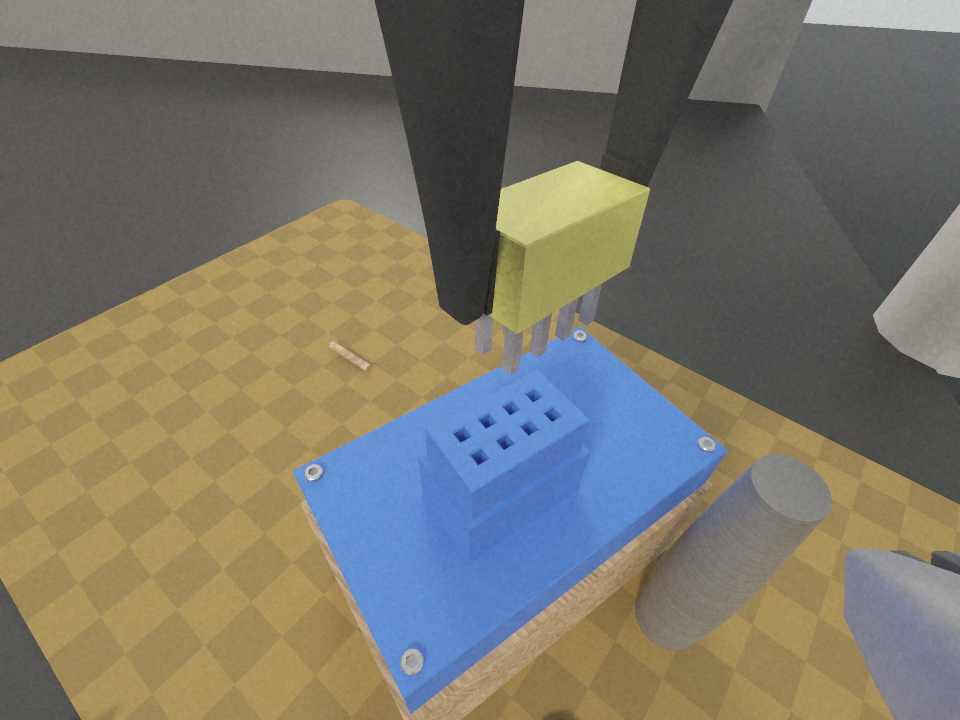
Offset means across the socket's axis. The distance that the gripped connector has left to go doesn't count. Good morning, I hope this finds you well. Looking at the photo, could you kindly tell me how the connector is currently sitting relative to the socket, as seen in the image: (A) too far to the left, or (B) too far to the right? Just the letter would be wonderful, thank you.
B
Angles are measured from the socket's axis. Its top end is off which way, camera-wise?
Away from the camera.
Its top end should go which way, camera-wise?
Toward the camera.
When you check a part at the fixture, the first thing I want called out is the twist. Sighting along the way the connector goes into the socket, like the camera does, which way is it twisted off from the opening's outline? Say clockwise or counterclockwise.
counterclockwise
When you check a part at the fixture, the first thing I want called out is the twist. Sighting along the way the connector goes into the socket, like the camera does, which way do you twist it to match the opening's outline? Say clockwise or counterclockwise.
clockwise
